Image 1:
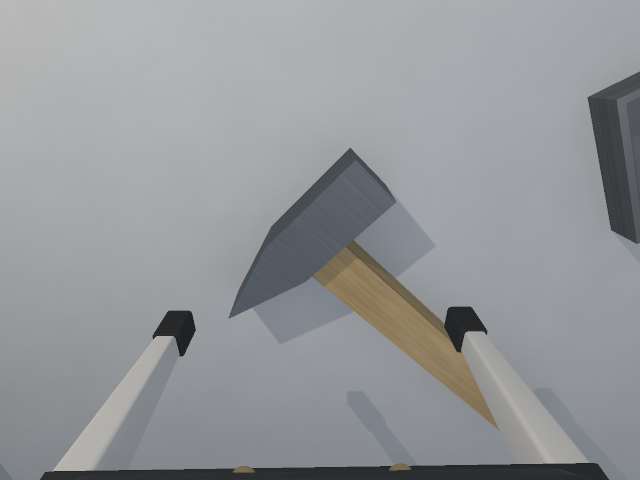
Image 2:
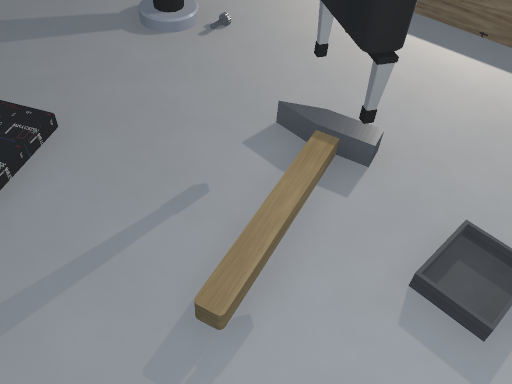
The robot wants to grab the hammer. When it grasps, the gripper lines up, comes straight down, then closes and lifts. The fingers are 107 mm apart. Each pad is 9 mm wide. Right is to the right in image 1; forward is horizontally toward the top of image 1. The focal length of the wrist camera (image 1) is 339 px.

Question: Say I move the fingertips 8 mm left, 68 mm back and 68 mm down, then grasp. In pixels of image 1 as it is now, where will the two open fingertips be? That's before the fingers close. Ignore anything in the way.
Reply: [231, 333] and [385, 331]

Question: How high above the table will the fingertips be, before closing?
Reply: 18 mm

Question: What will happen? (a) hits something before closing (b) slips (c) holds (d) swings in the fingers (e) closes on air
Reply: a
